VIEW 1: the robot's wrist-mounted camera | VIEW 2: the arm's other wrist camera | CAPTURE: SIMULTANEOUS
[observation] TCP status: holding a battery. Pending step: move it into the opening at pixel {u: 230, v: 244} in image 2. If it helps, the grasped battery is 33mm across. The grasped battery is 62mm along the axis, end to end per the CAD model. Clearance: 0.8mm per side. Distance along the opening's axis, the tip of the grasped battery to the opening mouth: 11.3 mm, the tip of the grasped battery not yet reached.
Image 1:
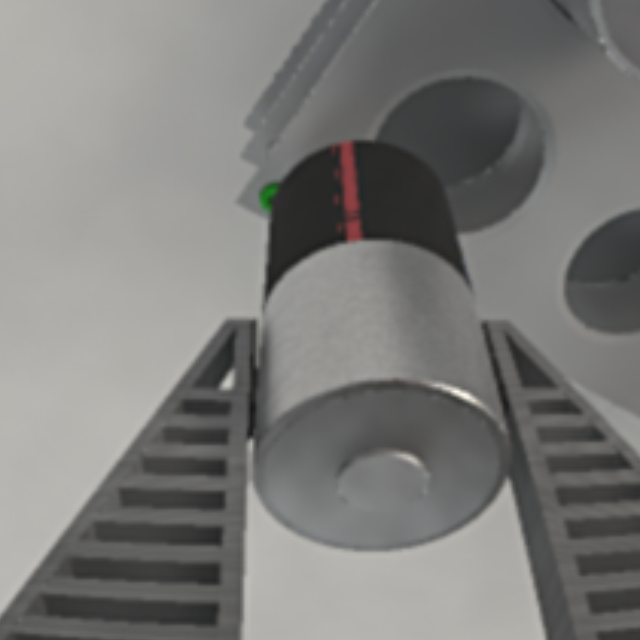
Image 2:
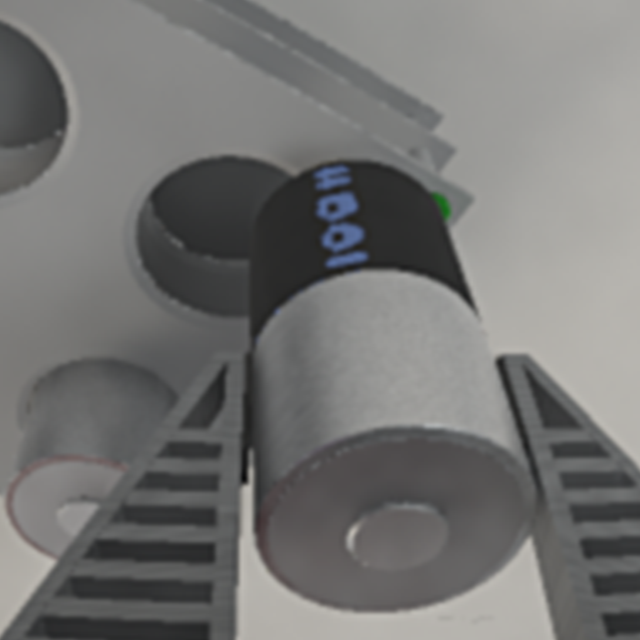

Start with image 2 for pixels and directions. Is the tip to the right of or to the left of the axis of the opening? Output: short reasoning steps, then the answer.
Tip at (349, 247), opening at (230, 244)
Gap along the axis ≈ 11.3 mm
Pushed straight in, it lands at (344, 213)
Its miss has a component of 115.0 px right
Scale that way ≈ 5.67 px/mm
Offset = 115.0 / 5.67 = 20.3 mm
Answer: Right
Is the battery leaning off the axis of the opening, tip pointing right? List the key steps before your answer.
Tip at (349, 247)
50 mm back along its center line: (386, 464)
If it were straight, that would be at (374, 464)
The difference has a component of 11.9 px right
At about 8.11 px/mm, that's 11.9 / 8.11 = 1.5 mm
Its rear end leans asin(1.5 / 50) = 2° that way, so its tip points left
Answer: No
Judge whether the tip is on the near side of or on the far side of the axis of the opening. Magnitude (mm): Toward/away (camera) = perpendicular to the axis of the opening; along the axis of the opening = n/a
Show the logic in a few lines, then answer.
Image 2: tip at (349, 247), opening at (230, 244)
Image 1: tip at (360, 220), opening at (460, 162)
Let g be the gap along the axis, d the offset away from image 2's camera, and s the offset to the right in image 2
s ≈ 20.3 mm
In image 2 it looks -1.0 mm out along the axis: 0.53 g + 0.84 d - 0.1 s = -1.0
In image 1 it looks 3.2 mm out along the axis: 0.5 g - 0.79 d - 0.35 s = 3.2
Solving: g = 11.3 mm, d = -5.9 mm
Answer: Near side, 5.9 mm
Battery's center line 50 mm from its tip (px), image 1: (377, 416)
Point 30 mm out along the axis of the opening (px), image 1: (493, 248)
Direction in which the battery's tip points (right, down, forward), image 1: [0.03, -0.58, 0.82]
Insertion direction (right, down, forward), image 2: [0.00, -0.58, 0.82]
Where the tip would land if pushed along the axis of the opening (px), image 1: (355, 190)
